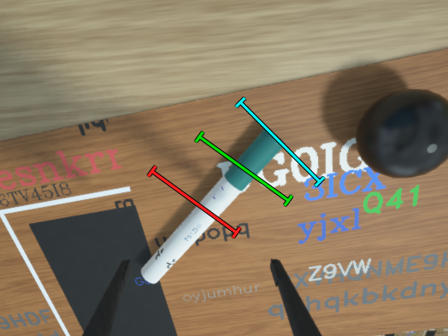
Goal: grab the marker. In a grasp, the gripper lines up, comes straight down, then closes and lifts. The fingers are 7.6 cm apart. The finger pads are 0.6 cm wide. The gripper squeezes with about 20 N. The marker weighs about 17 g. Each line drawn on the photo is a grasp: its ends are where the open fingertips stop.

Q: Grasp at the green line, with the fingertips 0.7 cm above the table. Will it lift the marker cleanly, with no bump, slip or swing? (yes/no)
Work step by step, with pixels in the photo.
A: Open fingertips: (199, 136) and (288, 200)
Way in: clear.
The fingers overlap it by 1.0 cm from their tips.
Width at the pads: 1.5 cm
Once gripped, the pads press on it head-on.
Weight: about 17 g
Center of mass: (205, 213), 4.1 cm horizontally from the middle of where it's gripped
The pads can hold that.
Answer: yes
